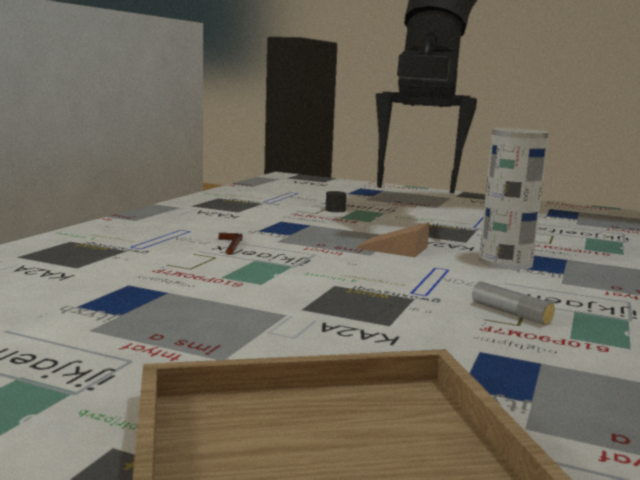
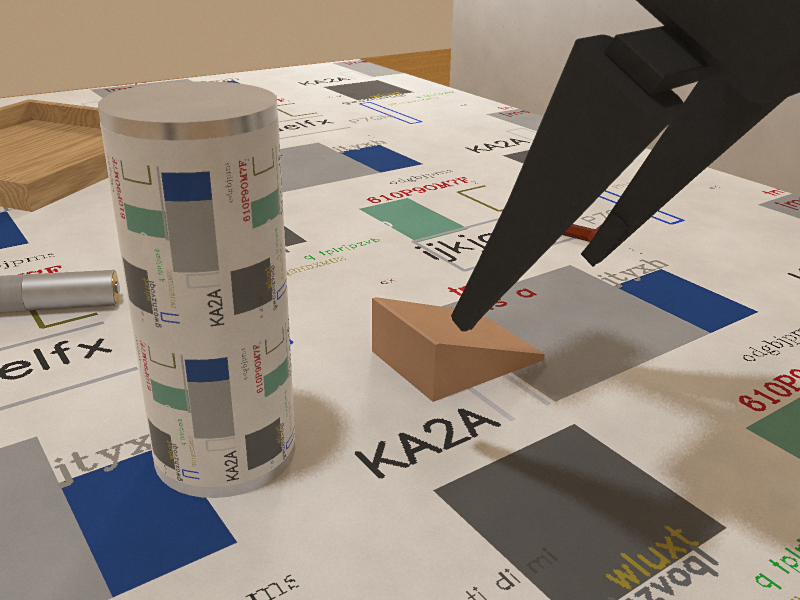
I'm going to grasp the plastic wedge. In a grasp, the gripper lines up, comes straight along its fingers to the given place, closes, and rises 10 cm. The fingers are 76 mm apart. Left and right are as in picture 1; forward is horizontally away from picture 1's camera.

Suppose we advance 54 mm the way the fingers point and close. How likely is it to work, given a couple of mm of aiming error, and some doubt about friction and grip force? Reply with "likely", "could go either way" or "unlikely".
unlikely
